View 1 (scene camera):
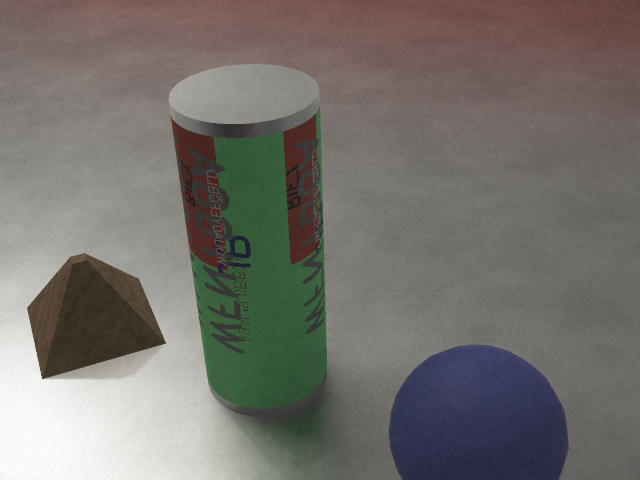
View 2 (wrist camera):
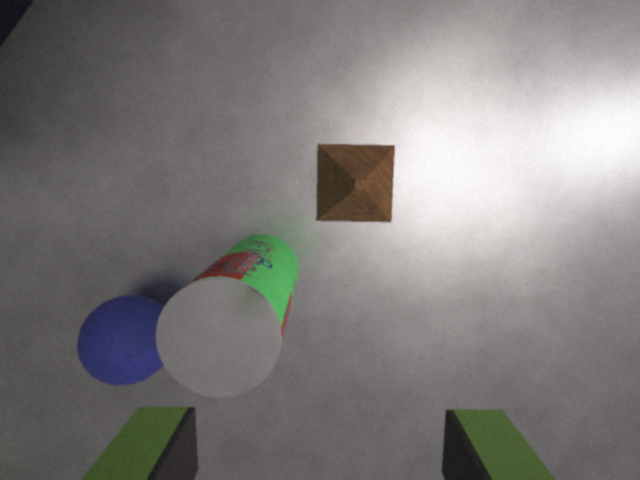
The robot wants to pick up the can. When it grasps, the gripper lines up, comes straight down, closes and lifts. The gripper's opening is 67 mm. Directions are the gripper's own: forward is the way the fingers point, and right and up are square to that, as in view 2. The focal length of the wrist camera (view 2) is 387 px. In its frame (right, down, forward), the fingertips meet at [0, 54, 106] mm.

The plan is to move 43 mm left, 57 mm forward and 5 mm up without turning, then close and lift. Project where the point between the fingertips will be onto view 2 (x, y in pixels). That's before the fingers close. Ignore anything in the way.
[218, 334]

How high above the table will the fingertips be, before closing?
137 mm

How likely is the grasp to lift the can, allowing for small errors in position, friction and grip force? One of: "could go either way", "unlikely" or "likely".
unlikely

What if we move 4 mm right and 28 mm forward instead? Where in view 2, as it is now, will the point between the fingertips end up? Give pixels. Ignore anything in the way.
[332, 385]

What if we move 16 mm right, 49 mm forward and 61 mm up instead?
[365, 201]

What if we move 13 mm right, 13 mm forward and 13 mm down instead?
[360, 450]

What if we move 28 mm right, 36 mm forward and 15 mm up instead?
[399, 334]

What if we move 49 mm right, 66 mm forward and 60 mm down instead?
[425, 460]

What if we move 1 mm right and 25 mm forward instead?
[323, 390]

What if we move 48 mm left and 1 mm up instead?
[142, 435]
